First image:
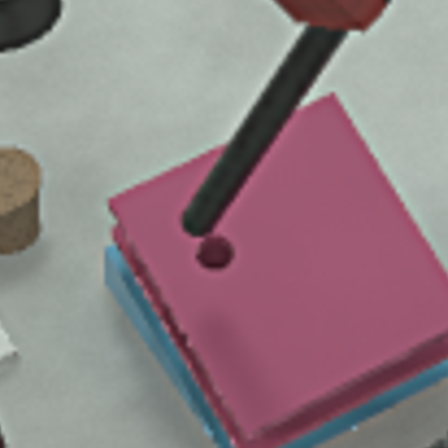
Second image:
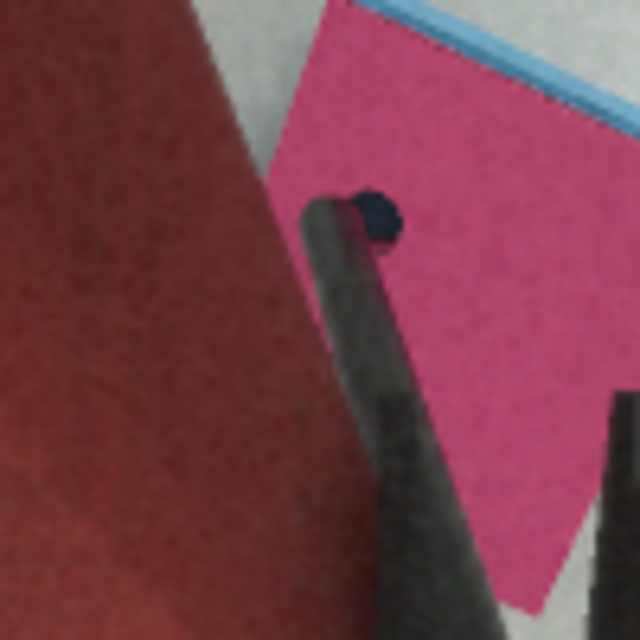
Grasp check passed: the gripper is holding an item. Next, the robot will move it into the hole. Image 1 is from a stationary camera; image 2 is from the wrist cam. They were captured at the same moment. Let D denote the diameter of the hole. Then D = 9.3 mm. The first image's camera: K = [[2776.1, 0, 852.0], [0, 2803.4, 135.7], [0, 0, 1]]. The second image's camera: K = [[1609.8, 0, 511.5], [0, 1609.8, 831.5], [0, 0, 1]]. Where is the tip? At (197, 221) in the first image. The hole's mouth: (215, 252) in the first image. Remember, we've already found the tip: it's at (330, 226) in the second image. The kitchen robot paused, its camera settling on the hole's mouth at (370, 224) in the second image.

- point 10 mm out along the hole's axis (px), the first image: (214, 235)
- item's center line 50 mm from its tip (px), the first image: (261, 126)
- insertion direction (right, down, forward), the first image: [-0.19, 0.45, 0.87]
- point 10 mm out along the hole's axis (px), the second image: (364, 233)
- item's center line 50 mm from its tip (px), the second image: (380, 387)
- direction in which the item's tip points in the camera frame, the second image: [-0.19, -0.63, 0.75]
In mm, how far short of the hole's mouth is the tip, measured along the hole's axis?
Hard to tell at this size: probably 0 to 52 mm. A closer look would settle it.
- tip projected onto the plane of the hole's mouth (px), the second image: (345, 208)
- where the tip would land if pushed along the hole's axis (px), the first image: (198, 258)
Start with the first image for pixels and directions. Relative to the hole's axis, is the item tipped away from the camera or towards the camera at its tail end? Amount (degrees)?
away, 1 deg
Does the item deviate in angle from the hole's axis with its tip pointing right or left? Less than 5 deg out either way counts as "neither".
left
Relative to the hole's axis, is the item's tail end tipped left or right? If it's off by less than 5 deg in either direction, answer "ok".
right
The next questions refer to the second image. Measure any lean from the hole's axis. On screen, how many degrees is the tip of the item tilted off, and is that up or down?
12°, up
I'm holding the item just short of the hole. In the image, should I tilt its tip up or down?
Down
